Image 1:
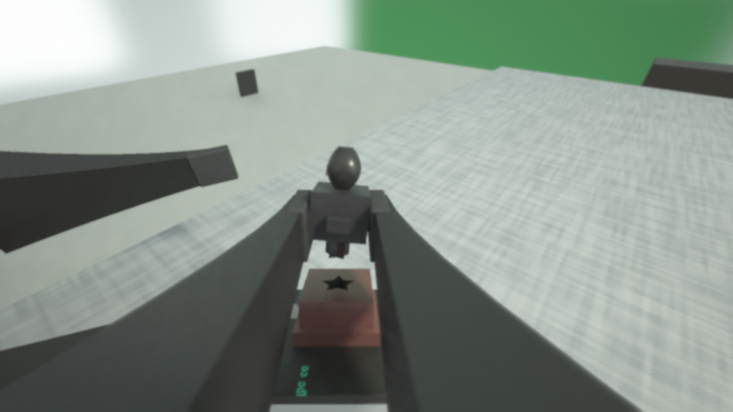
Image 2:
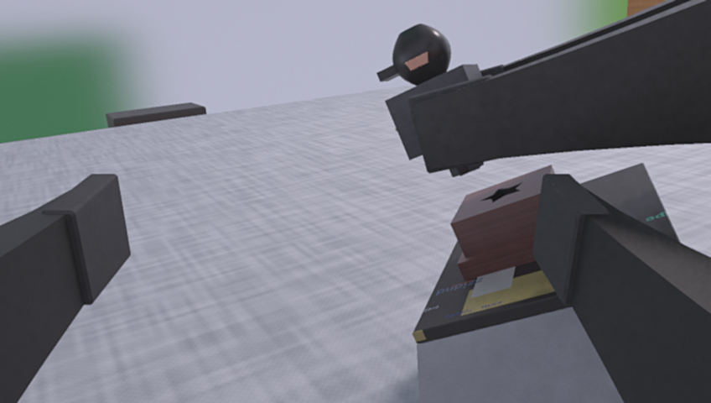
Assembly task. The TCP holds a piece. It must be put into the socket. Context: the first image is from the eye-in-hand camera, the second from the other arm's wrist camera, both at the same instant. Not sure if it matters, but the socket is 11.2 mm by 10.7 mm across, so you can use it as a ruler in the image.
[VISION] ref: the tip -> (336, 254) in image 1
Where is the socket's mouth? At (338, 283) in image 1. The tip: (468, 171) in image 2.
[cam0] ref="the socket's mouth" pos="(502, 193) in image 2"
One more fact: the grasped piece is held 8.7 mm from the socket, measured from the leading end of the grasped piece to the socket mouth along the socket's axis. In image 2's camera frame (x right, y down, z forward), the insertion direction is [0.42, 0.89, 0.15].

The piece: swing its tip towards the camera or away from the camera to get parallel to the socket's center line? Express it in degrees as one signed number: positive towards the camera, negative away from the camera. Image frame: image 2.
-5.2

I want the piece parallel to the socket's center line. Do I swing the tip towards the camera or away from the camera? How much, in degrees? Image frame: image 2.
Away, 5.2°

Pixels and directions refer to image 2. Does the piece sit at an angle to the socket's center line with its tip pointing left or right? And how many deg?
Left, 1.1°
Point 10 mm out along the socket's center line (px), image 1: (337, 257)
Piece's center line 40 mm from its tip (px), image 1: (345, 146)
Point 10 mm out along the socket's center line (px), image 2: (487, 158)
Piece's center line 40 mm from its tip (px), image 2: (410, 29)
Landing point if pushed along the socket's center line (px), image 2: (481, 201)
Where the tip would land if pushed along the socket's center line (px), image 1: (337, 276)
